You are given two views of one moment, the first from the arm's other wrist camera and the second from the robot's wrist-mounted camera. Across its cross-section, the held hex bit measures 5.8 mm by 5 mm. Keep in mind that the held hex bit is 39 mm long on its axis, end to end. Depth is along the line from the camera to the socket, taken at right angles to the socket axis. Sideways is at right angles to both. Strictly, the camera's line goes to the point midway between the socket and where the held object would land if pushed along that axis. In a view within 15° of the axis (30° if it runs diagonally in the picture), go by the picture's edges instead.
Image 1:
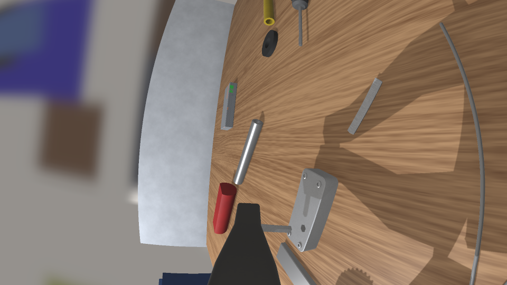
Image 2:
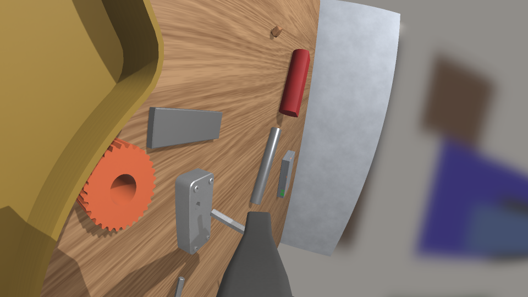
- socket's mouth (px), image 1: (303, 228)
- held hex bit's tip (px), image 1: (289, 229)
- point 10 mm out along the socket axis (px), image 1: (292, 229)
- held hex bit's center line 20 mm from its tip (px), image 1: (266, 228)
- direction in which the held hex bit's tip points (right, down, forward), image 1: [0.89, 0.27, 0.38]
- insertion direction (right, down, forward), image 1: [0.93, 0.11, 0.35]
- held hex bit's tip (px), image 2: (212, 212)
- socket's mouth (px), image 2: (197, 205)
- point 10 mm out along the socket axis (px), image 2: (209, 210)
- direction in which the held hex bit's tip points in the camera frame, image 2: [-0.89, -0.39, 0.25]
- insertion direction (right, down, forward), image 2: [-0.93, -0.23, 0.29]
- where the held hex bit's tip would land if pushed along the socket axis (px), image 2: (198, 205)
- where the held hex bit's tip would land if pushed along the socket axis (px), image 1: (302, 227)
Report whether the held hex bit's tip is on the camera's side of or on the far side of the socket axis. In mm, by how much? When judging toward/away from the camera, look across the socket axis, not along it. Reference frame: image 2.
far side, 0.7 mm
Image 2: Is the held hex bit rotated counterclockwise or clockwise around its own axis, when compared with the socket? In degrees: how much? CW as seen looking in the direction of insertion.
Unclear from this view: somewhere between 5.0° clockwise and 28.0° counterclockwise. I'd look again from closer, or from another side.
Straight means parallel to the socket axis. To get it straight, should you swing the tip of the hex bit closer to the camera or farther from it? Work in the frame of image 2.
farther
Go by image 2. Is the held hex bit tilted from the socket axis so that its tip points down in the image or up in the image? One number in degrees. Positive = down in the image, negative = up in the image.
-8.2
